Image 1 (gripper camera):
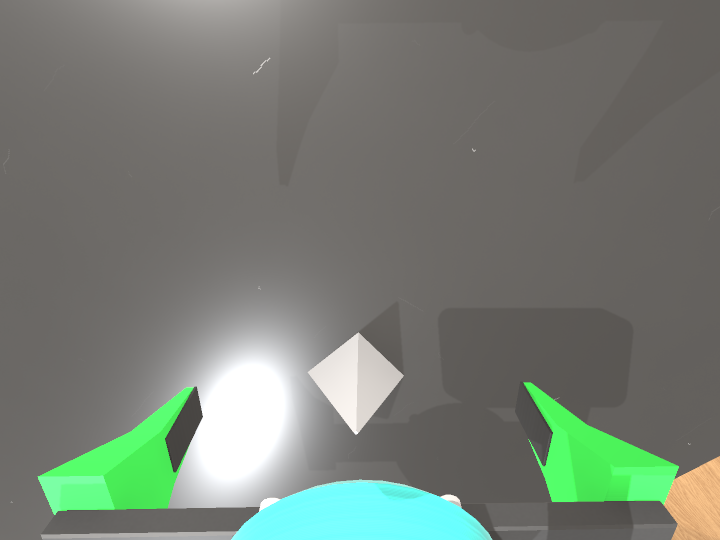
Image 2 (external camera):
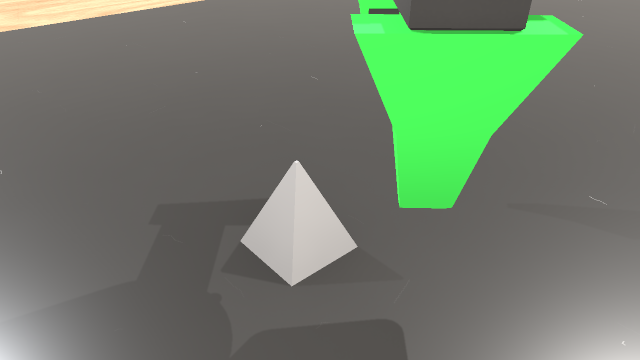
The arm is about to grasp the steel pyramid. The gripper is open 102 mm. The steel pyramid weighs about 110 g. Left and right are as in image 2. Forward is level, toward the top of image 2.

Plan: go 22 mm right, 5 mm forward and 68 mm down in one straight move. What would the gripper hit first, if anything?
The table
